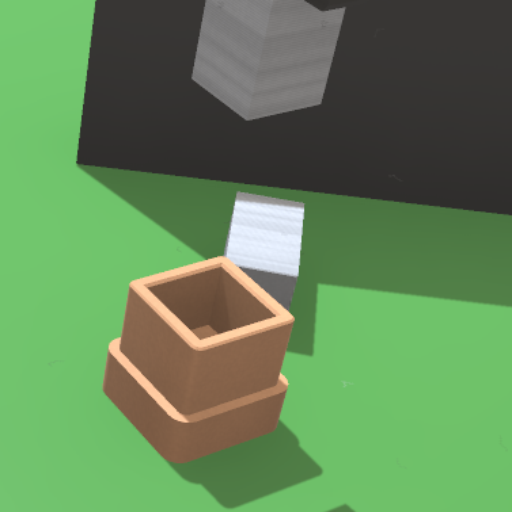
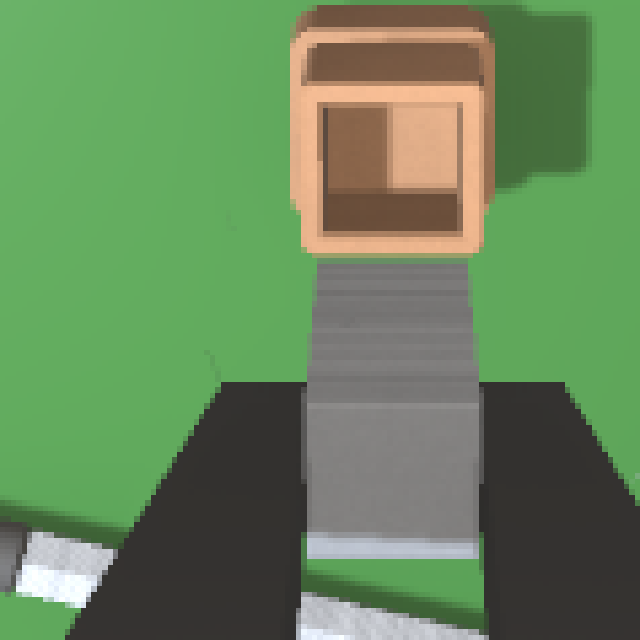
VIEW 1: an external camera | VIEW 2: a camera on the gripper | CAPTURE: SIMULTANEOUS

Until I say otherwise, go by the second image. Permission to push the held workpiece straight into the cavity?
Yes. It's lined up and straight, so push it straight in.
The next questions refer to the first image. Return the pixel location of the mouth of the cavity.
(211, 299)
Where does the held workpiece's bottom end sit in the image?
(255, 92)
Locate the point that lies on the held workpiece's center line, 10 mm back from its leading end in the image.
(268, 33)
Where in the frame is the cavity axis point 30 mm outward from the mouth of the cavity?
(243, 152)
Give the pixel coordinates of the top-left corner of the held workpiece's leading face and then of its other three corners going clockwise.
(191, 79), (263, 65), (320, 105), (246, 121)
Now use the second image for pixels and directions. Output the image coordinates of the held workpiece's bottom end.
(392, 327)
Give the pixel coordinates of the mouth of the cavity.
(392, 170)
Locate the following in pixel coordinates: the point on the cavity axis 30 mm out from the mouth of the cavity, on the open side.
(392, 278)
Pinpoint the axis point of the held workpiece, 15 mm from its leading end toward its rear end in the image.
(392, 401)
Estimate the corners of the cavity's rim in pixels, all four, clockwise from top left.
(322, 105), (462, 105), (461, 235), (323, 235)
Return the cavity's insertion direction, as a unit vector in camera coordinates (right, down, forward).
[0.00, -0.27, 0.96]
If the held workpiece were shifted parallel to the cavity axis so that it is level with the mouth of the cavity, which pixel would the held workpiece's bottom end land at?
(392, 171)
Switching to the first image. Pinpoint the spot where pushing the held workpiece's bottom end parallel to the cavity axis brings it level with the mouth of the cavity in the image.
(211, 299)
